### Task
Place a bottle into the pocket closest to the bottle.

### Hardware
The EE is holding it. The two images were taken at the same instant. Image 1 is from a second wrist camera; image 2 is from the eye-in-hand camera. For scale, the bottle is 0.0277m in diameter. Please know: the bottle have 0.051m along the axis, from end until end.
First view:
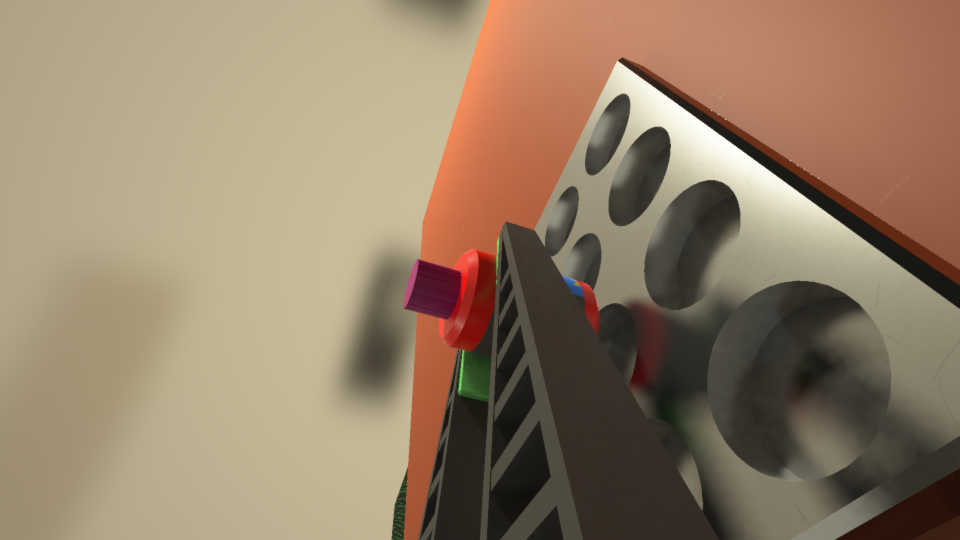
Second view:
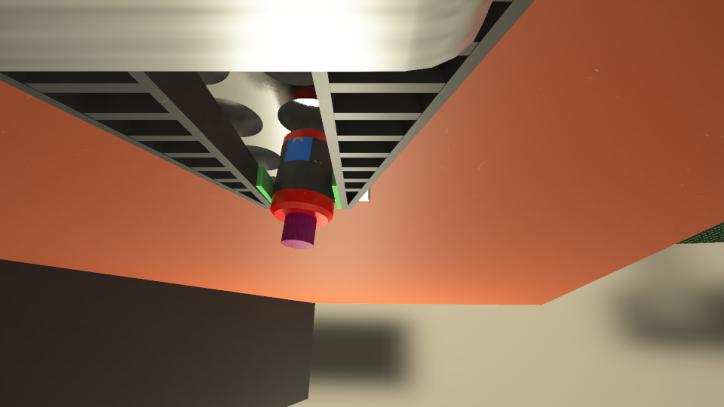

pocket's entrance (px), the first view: (603, 357)
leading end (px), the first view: (576, 328)
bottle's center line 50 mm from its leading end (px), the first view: (414, 284)
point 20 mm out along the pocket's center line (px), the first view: (539, 340)
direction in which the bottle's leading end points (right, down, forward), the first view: [0.93, 0.27, 0.26]
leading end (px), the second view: (312, 143)
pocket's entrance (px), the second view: (312, 120)
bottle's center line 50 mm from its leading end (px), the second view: (297, 241)
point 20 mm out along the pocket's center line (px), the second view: (308, 158)
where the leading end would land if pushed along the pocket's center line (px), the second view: (313, 130)
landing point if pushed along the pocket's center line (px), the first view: (597, 334)
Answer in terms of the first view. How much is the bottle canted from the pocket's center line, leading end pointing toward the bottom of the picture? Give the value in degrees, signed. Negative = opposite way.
0
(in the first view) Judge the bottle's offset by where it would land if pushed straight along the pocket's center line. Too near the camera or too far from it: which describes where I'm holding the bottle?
Too far from it.
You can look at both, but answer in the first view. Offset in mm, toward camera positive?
-6.2 mm
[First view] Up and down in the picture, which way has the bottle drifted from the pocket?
Up
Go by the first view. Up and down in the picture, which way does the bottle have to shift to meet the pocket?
Down
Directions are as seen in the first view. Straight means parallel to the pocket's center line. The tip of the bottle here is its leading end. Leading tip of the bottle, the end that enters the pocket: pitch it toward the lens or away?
Toward the lens
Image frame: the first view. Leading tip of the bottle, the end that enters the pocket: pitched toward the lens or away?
Away
